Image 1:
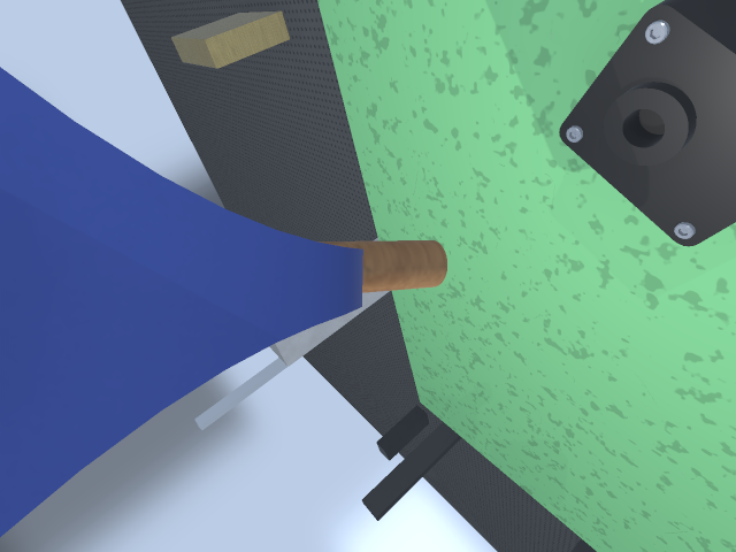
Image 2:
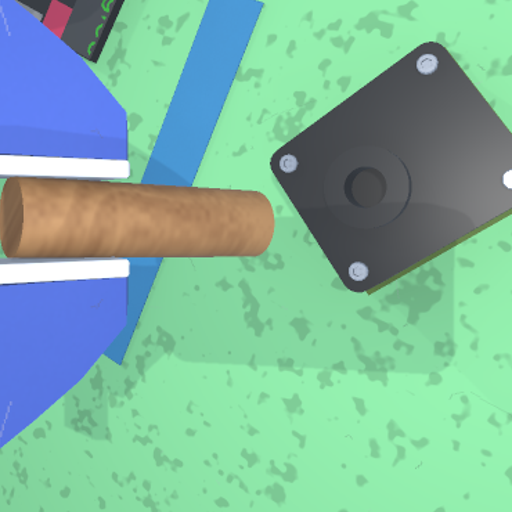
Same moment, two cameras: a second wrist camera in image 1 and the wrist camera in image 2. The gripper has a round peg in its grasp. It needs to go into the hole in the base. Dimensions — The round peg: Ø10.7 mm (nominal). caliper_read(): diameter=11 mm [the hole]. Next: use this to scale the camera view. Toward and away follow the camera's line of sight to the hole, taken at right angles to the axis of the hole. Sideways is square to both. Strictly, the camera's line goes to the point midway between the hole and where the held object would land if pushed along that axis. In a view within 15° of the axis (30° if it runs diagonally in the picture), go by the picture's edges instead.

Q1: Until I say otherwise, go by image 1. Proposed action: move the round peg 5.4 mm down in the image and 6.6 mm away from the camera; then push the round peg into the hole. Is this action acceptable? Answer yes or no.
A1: No. That move goes the wrong way. Swing the round peg's rear end 25.9° down in the image and 15.2° away from the camera, pivoting on its tip. Shift the round peg 5.4 mm down in the image and 6.6 mm towards the camera. Then guide it straight in.
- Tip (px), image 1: [432, 263]
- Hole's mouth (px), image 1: [642, 128]
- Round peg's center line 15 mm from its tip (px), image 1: [375, 266]
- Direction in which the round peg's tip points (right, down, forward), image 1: [0.86, -0.05, 0.50]
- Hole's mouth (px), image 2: [365, 187]
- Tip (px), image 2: [252, 223]
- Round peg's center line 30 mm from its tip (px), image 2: [80, 218]
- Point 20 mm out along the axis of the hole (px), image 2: [347, 184]
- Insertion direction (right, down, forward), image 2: [0.49, -0.02, 0.87]
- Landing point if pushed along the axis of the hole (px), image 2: [356, 218]
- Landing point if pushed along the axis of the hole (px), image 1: [611, 128]
